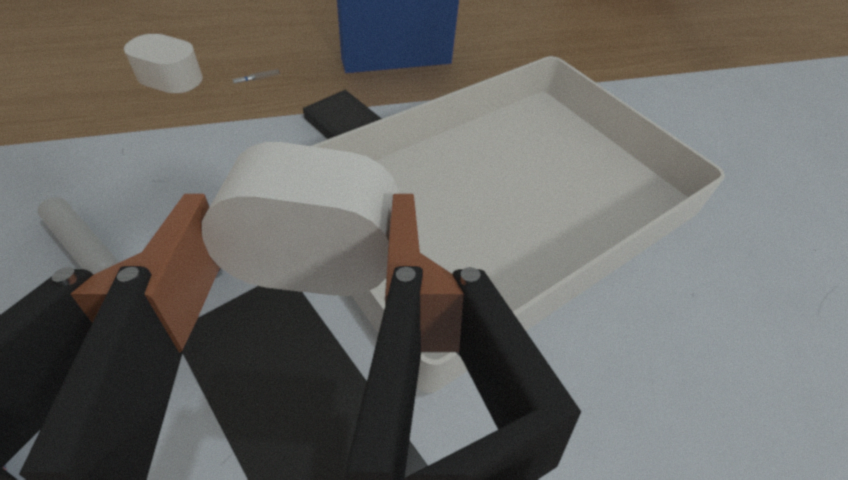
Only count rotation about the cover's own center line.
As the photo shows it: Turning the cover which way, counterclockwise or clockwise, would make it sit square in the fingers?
counterclockwise

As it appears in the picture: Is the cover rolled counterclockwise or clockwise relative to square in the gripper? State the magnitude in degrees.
clockwise, 9°

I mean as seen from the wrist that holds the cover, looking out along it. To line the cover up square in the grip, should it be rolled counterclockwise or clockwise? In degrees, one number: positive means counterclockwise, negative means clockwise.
9

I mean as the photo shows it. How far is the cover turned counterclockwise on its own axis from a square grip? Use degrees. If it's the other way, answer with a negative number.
-9
